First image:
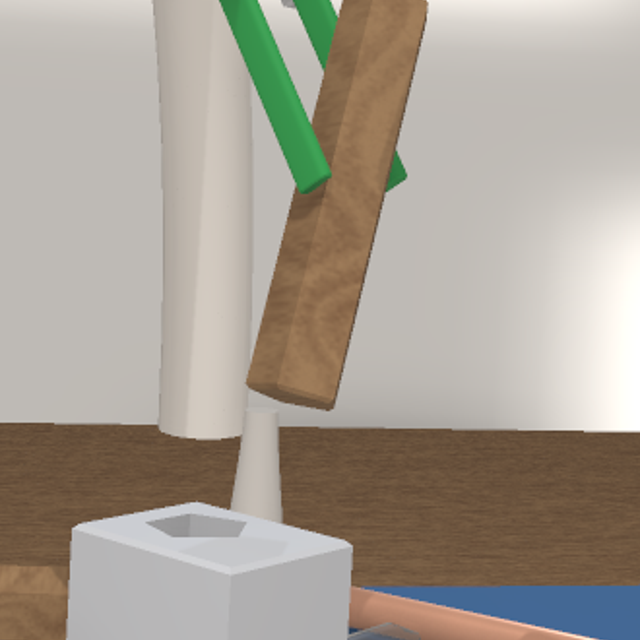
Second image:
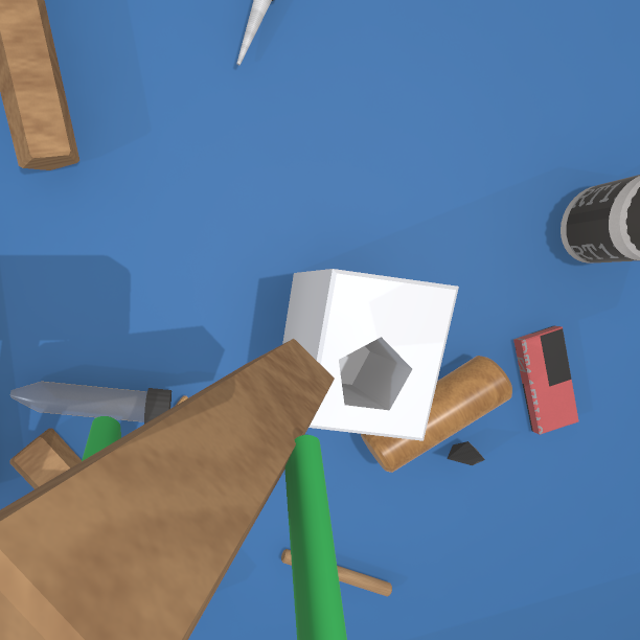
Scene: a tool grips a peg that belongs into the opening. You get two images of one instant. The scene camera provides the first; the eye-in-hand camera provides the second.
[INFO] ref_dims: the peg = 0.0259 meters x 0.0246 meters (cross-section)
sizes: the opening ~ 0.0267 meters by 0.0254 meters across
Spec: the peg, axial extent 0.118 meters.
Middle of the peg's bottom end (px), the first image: [293, 399]
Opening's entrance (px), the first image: [198, 526]
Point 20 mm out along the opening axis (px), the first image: [202, 448]
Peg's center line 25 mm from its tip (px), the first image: [314, 310]
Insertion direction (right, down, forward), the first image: [-0.06, 1.00, 0.05]
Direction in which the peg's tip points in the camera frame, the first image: [-0.23, 0.94, -0.26]
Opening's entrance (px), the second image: [373, 376]
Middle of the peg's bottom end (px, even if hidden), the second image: [288, 384]
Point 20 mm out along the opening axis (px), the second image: [394, 388]
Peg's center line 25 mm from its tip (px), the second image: [268, 404]
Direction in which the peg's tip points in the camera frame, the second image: [0.31, -0.23, 0.92]
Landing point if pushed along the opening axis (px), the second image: [274, 367]
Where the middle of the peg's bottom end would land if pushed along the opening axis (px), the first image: [287, 506]
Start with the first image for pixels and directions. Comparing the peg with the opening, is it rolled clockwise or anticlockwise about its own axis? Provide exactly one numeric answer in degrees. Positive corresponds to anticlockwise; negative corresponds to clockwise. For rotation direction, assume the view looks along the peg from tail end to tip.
1
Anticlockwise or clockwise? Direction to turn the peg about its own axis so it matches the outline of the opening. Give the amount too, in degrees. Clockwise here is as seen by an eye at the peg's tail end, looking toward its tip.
1 degree clockwise
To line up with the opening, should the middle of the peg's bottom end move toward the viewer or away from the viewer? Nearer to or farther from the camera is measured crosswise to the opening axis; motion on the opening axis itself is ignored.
Toward
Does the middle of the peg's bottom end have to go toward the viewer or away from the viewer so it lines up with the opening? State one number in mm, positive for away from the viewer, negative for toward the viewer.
-26.7
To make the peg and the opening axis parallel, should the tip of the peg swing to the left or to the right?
Right
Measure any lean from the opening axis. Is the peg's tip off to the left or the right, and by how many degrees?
The left, 11°
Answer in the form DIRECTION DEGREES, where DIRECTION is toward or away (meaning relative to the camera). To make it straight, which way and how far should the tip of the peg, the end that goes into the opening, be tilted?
away 17
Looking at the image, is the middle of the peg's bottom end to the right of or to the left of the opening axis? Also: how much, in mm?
23.0 mm right
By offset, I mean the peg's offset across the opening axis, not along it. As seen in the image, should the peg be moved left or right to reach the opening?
Left
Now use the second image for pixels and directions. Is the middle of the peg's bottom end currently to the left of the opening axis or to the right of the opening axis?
Left
